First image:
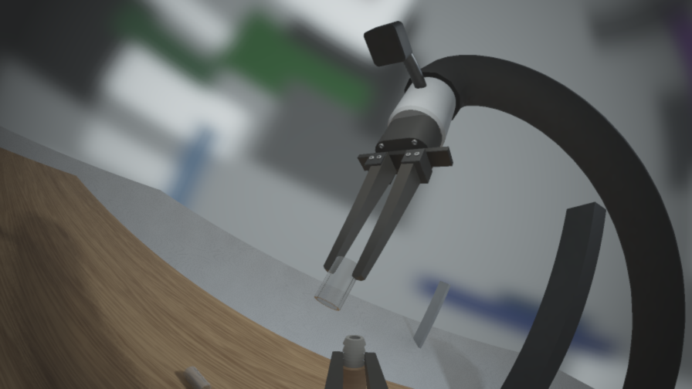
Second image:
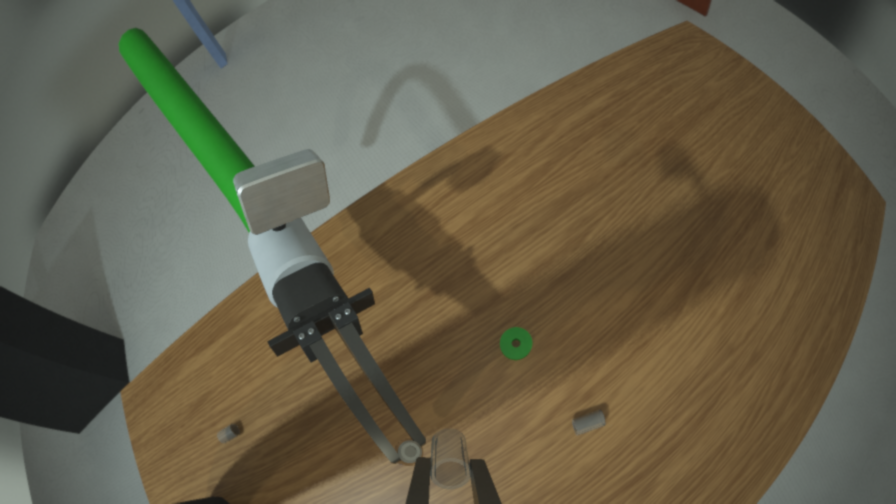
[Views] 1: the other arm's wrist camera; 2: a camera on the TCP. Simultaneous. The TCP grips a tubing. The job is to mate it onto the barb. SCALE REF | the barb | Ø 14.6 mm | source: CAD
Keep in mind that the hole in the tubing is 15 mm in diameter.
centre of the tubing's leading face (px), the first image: (326, 303)
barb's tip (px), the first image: (354, 337)
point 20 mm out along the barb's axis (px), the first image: (356, 307)
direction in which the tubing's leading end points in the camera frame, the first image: [-0.45, 0.70, -0.55]
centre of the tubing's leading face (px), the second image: (448, 442)
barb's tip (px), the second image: (410, 451)
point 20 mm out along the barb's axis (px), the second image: (412, 450)
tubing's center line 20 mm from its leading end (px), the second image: (449, 461)
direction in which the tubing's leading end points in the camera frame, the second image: [-0.02, 0.04, 1.00]
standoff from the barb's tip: 19.8 mm
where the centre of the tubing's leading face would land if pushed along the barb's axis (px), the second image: (443, 444)
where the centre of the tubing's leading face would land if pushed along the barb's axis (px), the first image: (325, 332)

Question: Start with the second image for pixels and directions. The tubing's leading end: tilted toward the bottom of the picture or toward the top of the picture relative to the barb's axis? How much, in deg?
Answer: 33° up

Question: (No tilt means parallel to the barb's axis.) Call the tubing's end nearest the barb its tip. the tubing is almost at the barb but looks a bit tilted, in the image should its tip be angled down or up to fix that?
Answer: its tip should be angled down.

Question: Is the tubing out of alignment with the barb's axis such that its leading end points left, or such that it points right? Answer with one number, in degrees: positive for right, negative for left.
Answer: 6

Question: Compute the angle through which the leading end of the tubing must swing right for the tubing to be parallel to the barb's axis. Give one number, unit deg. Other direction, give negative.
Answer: -6

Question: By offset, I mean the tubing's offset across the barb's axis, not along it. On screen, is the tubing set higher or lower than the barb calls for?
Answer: higher

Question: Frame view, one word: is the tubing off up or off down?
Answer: up
